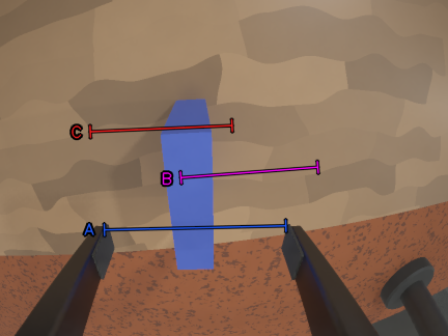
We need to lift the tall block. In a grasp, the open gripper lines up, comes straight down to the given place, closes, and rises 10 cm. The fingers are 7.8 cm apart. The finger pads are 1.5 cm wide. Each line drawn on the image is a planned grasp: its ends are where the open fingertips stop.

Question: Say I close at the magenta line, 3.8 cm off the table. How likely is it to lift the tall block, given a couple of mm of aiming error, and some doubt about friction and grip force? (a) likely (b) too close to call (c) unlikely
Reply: c
